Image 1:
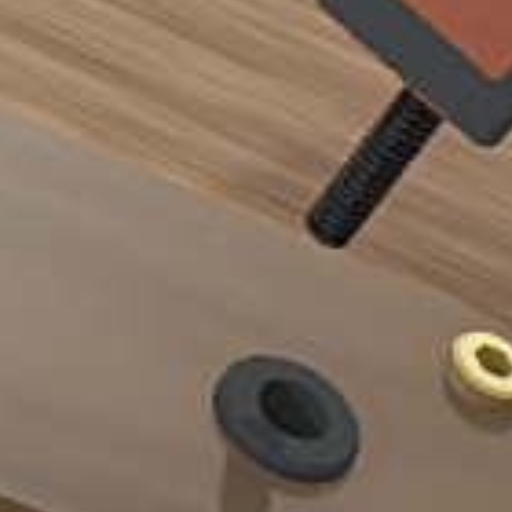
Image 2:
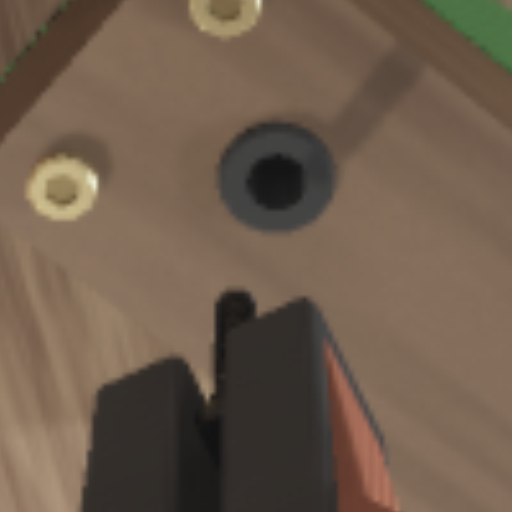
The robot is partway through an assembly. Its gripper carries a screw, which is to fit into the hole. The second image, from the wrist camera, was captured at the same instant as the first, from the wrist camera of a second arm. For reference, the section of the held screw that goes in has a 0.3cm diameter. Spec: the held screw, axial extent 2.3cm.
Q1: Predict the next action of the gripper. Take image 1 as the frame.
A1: Swing the screw's back end 4 degrees left, pivoting on its tip. Shift the screw 4 mm right and 6 mm to the near side. Then slide it straight in.

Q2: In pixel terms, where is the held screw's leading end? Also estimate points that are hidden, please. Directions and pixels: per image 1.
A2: (325, 230)

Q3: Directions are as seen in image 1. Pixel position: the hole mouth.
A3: (293, 409)

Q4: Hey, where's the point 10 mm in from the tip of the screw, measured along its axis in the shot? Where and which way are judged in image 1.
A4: (417, 111)

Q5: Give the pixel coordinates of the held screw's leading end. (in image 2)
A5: (236, 306)

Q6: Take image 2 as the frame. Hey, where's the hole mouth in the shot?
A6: (277, 182)

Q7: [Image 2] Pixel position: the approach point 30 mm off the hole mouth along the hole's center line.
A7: (293, 376)

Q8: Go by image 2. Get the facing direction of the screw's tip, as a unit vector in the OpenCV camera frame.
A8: [0.01, -0.28, 0.96]

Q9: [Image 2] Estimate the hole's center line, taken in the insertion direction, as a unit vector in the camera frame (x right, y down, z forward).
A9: [-0.02, -0.34, 0.94]

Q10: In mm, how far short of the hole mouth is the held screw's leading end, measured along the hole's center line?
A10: 7 mm

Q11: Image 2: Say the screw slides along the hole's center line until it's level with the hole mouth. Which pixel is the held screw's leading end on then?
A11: (234, 265)

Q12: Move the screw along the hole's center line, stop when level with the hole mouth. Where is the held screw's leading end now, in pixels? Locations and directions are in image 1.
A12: (273, 312)
